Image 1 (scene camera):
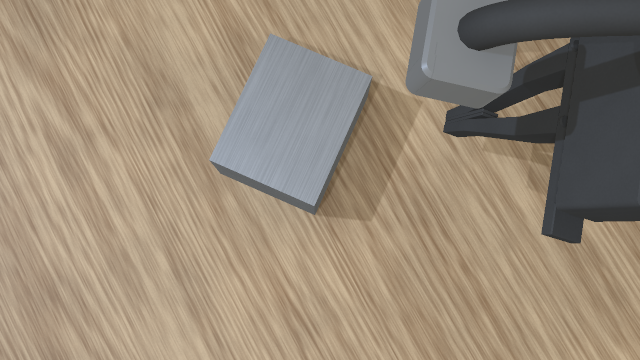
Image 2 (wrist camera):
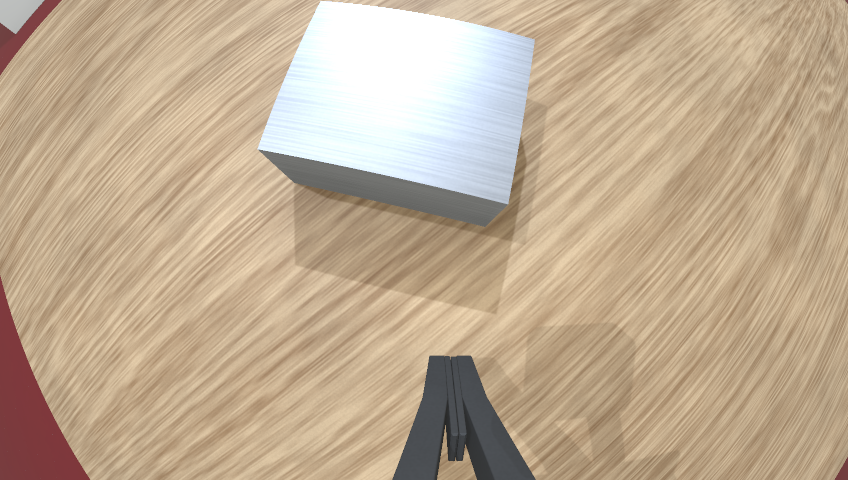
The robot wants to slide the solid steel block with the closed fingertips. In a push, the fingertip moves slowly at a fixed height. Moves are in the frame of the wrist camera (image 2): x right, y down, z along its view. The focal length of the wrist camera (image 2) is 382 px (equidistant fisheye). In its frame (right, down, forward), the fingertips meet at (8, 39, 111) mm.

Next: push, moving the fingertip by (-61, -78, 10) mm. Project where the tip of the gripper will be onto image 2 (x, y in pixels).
(269, 126)

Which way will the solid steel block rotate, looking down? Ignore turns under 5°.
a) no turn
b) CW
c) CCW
b

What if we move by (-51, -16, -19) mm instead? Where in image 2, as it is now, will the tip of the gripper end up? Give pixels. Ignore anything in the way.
(259, 326)

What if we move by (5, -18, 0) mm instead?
(466, 310)

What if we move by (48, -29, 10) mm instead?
(589, 270)

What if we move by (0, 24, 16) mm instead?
(445, 416)

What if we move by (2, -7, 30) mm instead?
(450, 326)

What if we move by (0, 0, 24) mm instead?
(445, 347)
